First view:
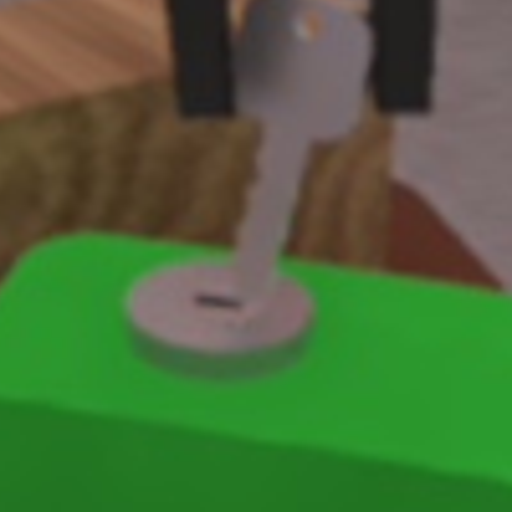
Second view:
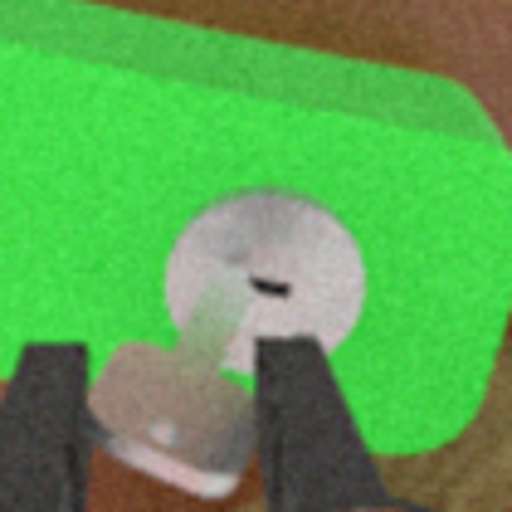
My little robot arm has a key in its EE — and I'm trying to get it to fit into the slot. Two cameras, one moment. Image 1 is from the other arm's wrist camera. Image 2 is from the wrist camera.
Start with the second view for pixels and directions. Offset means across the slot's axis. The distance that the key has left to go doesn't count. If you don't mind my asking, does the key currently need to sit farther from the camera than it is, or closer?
farther
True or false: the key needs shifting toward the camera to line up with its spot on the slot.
False
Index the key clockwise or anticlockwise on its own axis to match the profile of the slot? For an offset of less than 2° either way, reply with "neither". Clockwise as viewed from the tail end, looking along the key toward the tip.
anticlockwise
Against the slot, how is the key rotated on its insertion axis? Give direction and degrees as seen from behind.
Clockwise 11°
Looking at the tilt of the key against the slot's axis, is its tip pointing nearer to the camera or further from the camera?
nearer
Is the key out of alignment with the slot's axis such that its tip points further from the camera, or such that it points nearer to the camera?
nearer
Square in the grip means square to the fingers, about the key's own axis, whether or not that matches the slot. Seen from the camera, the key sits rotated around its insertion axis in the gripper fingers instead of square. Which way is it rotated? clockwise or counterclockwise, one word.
clockwise
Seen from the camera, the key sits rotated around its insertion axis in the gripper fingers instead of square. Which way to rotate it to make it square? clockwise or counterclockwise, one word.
counterclockwise
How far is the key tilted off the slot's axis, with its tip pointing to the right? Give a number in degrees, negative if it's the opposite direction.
11
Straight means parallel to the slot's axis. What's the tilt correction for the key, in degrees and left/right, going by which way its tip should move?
11° left
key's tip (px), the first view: [242, 301]
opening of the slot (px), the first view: [218, 302]
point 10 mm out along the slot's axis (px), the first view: [220, 243]
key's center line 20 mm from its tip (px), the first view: [273, 178]
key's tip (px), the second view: [239, 271]
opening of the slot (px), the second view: [264, 286]
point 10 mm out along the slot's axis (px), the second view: [265, 314]
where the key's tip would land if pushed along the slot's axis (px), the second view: [239, 265]
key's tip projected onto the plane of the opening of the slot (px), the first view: [242, 314]
